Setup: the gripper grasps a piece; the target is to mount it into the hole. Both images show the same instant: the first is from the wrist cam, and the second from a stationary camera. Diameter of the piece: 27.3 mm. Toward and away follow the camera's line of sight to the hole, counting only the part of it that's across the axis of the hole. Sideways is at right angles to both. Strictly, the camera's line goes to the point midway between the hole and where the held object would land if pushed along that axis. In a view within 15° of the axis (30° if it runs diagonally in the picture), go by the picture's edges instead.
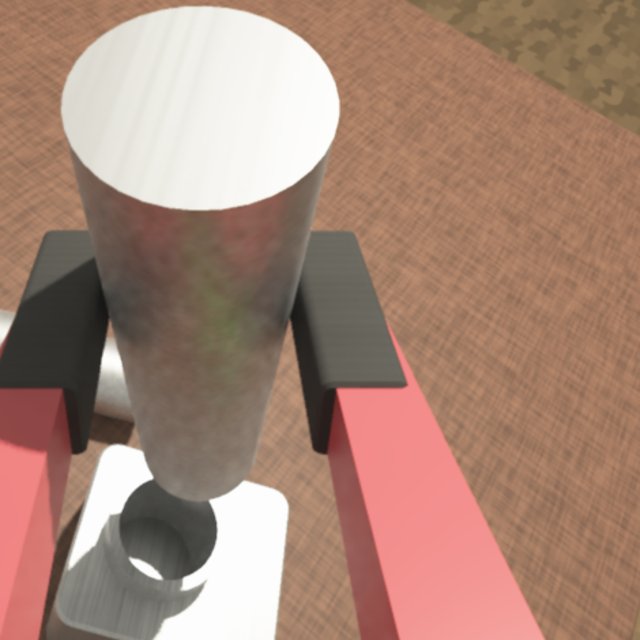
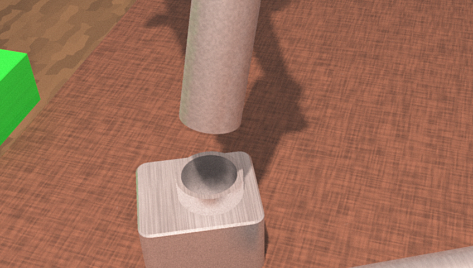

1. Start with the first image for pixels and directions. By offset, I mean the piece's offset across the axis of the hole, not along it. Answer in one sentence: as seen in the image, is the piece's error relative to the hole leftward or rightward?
Its error is leftward.
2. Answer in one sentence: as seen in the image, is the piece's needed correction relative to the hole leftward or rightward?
Its needed correction is rightward.
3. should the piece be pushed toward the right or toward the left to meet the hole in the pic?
toward the right
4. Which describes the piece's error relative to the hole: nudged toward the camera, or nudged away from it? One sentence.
It's nudged away from the camera.
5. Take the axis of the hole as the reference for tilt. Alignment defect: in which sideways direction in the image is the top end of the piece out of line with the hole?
Left
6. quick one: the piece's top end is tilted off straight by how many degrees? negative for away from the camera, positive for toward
+12.9°
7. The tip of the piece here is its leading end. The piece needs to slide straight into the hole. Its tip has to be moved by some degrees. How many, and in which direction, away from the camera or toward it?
12.9 degrees, toward the camera.
